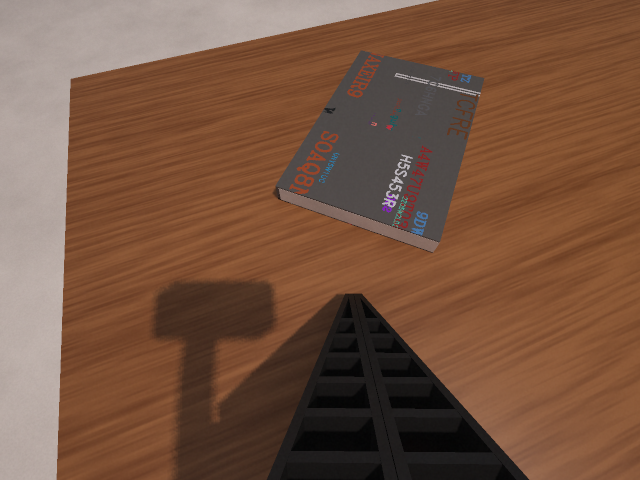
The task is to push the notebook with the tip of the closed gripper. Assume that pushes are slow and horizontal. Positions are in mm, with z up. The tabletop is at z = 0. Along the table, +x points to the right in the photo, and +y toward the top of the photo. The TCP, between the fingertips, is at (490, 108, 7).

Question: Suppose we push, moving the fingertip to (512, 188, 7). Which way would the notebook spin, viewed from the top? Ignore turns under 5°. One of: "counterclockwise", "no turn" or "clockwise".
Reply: no turn

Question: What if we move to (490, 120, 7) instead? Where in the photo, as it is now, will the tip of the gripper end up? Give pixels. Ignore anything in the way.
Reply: (351, 285)

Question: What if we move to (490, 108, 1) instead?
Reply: (351, 311)
